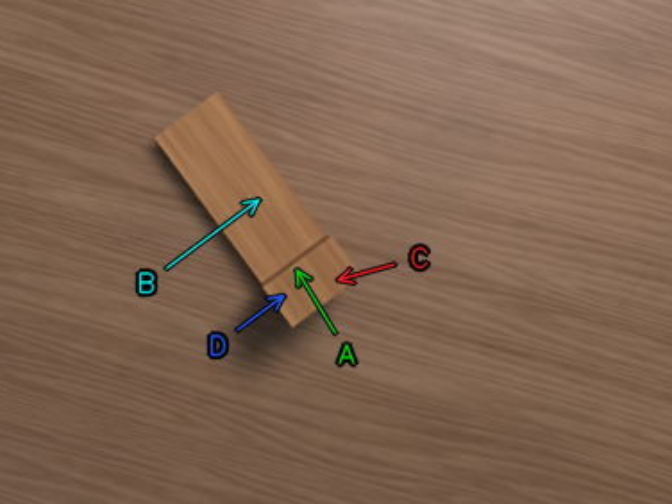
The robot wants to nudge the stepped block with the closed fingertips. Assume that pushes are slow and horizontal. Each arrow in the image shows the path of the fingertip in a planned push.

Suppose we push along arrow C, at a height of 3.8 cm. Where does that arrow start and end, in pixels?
From [394, 264] to [338, 279]

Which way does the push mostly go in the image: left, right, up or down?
left

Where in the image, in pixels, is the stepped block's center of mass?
[276, 236]

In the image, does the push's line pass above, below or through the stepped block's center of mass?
Below it

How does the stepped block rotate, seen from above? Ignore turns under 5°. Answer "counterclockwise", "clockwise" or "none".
clockwise
